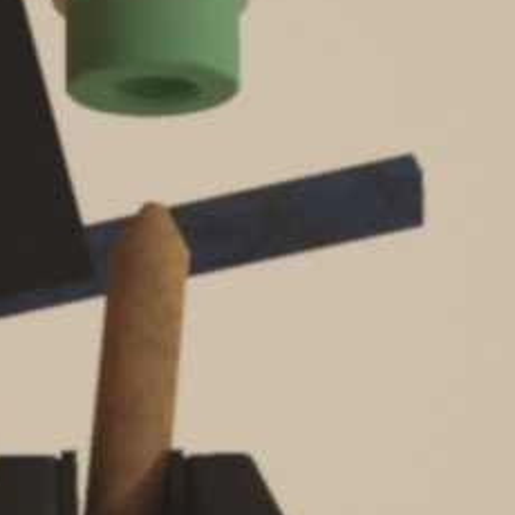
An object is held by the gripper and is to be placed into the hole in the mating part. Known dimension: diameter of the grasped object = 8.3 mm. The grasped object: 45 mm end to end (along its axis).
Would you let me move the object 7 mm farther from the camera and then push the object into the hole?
No. Swing the object's rear end 6° right and 6° farther from the camera, pivoting on its leading end. Then make that move, and guide it straight in.
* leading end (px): (154, 205)
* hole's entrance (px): (153, 92)
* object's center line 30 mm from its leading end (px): (127, 486)
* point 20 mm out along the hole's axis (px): (155, 263)
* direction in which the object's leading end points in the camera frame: [0.10, -0.96, 0.26]
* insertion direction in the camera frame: [-0.01, -0.99, 0.16]
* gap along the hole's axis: 15 mm
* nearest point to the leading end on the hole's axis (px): (154, 219)
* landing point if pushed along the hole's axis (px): (152, 71)
